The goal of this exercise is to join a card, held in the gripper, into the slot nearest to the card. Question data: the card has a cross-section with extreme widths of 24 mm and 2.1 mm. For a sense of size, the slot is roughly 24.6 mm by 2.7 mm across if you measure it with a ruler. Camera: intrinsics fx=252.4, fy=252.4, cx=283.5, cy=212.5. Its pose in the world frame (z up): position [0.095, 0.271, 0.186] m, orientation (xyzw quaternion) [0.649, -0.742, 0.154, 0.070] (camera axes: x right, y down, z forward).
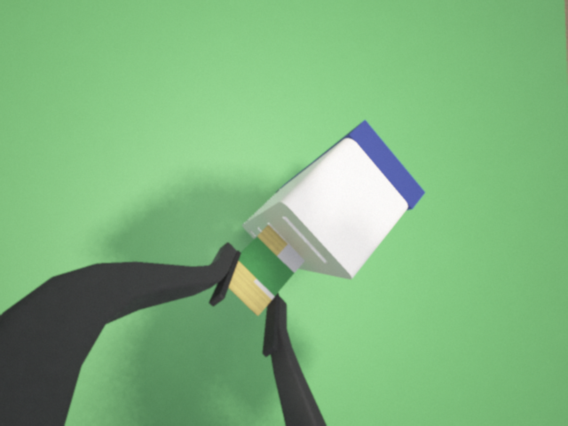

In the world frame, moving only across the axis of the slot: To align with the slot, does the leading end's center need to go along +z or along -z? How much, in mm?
2.1 mm -z
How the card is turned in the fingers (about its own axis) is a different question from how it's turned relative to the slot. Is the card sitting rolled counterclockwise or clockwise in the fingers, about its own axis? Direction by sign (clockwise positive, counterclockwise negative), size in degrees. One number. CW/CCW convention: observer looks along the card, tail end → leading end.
-12
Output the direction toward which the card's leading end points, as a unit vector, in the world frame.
[0.60, -0.80, -0.05]
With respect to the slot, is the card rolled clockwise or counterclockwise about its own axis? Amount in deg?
5° counterclockwise
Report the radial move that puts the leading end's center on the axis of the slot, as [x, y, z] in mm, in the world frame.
[-0.1, -0.1, -2.1]
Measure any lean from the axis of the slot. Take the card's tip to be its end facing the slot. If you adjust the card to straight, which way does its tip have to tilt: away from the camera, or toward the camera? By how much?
Toward the camera, 3 degrees
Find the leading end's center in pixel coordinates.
[286, 242]
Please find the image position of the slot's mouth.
[286, 242]
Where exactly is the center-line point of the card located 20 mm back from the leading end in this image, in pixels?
[256, 274]
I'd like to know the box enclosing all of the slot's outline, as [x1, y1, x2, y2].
[267, 223, 304, 260]
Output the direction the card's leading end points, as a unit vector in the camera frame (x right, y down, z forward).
[0.65, -0.67, 0.36]
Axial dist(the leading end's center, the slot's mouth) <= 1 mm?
Yes
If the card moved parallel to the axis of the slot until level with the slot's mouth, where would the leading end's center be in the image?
[287, 241]
